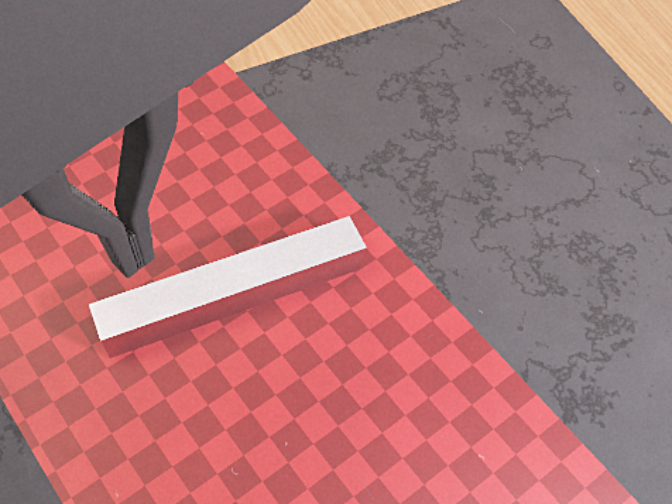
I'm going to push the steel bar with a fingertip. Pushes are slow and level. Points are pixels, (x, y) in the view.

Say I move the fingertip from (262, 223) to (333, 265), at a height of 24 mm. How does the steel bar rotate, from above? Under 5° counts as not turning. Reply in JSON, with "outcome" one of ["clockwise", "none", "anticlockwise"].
{"outcome": "clockwise"}
